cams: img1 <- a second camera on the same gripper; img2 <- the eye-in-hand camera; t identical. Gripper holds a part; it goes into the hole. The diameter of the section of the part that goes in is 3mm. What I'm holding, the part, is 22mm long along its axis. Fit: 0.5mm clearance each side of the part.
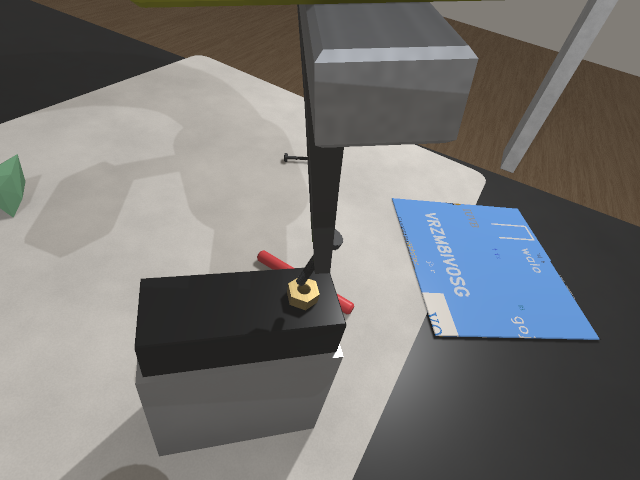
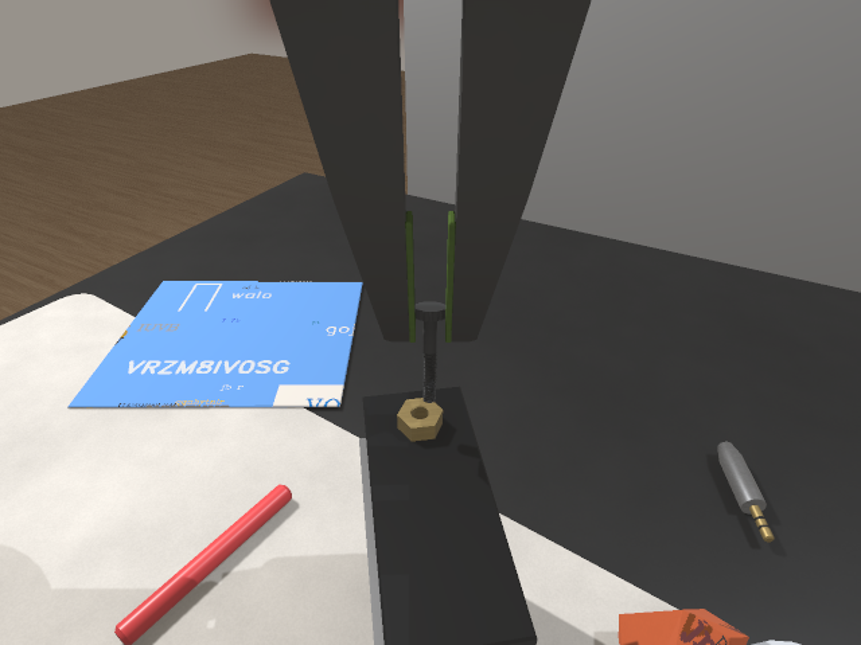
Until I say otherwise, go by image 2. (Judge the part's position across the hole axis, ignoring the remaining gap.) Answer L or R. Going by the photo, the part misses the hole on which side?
R
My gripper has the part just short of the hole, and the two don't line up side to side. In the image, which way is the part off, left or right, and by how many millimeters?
Right, 2.1 mm
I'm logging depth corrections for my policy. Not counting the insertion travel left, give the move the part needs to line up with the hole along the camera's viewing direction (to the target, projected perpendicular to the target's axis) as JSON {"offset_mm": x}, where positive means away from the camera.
{"offset_mm": 2.1}
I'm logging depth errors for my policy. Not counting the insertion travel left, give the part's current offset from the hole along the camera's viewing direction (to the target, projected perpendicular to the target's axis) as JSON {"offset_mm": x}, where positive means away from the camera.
{"offset_mm": -2.1}
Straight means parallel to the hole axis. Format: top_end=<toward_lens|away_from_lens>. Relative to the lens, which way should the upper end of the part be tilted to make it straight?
top_end=toward_lens
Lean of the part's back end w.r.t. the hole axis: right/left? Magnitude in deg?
1° right
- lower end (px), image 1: [300, 282]
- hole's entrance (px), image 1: [303, 288]
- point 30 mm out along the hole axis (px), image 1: [318, 221]
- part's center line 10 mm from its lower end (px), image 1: [313, 262]
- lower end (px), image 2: [429, 400]
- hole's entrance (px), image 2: [420, 412]
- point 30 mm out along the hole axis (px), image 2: [419, 306]
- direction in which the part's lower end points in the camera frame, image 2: [-0.01, 0.94, 0.33]
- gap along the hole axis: 0.0059 m
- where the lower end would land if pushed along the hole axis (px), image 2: [429, 418]
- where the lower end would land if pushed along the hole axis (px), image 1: [297, 293]
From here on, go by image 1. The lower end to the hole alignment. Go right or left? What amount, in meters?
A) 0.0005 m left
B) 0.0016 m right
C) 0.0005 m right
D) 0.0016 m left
B
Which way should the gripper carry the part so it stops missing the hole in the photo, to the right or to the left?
It should carry it to the right.
